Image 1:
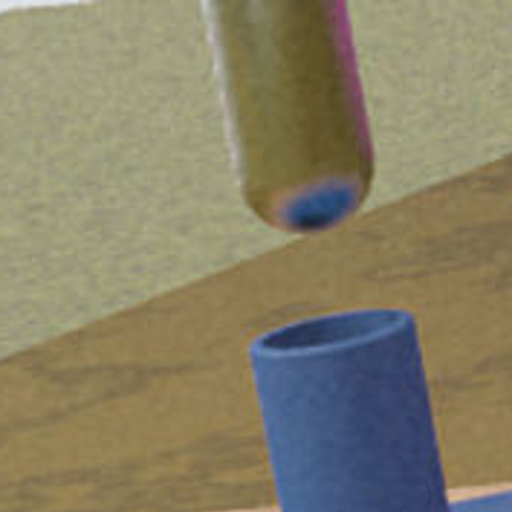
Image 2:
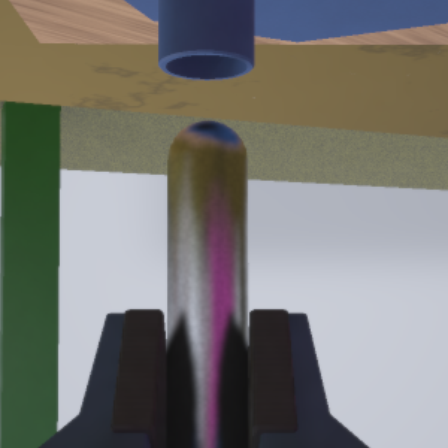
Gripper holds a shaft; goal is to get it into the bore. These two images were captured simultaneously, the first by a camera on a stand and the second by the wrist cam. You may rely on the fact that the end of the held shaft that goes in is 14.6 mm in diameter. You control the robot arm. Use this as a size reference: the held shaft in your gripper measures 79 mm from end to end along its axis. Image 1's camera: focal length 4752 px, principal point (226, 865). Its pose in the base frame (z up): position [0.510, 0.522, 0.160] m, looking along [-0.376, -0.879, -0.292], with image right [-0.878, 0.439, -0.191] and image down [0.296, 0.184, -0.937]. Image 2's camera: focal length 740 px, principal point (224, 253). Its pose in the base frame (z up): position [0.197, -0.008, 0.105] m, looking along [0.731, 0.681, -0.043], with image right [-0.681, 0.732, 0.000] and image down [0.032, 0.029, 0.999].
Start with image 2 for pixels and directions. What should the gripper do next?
Move the shaft 1 mm to the far side. Then slide it straight in.
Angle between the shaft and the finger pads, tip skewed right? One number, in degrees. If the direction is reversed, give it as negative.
0
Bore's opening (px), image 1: (331, 330)
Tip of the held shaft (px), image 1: (317, 232)
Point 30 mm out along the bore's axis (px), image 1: (276, 46)
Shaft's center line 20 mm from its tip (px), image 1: (281, 41)
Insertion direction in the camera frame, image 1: [0.19, 0.94, 0.29]
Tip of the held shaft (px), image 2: (207, 122)
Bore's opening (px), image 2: (206, 67)
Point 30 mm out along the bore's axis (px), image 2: (206, 231)
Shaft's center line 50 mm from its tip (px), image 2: (207, 399)
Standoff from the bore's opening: 10 mm
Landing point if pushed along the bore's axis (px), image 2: (207, 66)
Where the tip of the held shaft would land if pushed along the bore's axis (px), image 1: (335, 328)
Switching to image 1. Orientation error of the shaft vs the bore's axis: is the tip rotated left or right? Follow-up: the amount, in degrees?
0 degrees
